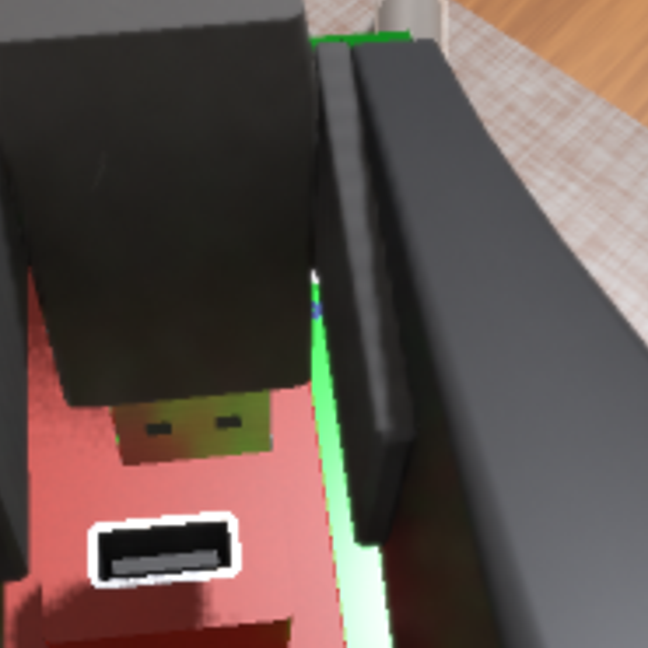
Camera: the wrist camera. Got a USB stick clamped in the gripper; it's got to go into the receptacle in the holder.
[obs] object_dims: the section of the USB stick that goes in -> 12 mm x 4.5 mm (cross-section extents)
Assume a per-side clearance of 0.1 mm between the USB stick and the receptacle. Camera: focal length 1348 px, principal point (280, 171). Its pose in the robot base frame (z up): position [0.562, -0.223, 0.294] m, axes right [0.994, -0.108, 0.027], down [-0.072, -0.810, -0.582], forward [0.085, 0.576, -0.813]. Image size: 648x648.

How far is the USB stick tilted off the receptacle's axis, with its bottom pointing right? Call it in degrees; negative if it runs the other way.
1
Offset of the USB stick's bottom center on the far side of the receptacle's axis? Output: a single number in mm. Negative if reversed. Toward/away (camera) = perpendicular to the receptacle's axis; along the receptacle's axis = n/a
1.7
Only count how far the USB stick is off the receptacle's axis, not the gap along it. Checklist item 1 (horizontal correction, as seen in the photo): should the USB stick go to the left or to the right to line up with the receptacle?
Left
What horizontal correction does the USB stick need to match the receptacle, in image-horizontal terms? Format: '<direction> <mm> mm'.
left 3.5 mm
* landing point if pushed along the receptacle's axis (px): (200, 528)
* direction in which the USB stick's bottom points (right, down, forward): [0.01, 0.63, 0.78]
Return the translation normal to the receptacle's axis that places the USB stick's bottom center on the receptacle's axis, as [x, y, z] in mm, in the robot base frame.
[-3.4, -1.7, 0.0]
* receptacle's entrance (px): (164, 549)
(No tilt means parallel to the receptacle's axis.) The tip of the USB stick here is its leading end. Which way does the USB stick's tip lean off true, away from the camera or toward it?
Toward
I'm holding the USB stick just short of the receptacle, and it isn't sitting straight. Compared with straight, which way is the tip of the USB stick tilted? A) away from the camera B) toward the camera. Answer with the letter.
B
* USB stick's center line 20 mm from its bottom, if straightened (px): (188, 310)
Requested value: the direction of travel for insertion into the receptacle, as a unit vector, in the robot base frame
[0.00, 0.00, -1.00]
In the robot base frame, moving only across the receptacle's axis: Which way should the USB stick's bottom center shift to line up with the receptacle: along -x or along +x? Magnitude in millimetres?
3.4 mm -x
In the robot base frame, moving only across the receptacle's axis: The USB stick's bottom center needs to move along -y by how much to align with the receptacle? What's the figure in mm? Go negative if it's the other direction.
1.7
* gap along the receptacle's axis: 20.3 mm
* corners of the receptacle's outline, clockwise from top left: (96, 531), (229, 518), (233, 568), (98, 582)
